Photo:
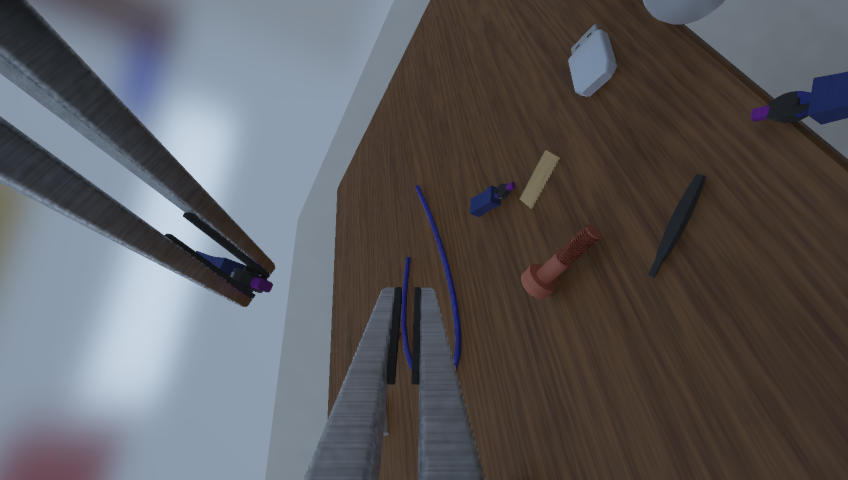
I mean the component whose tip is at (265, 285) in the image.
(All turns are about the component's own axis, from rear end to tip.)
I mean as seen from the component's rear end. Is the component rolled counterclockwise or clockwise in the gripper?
clockwise
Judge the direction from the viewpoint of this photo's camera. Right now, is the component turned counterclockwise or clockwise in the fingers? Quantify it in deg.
counterclockwise, 16°
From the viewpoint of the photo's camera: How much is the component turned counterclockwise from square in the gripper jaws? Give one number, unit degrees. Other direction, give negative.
+16
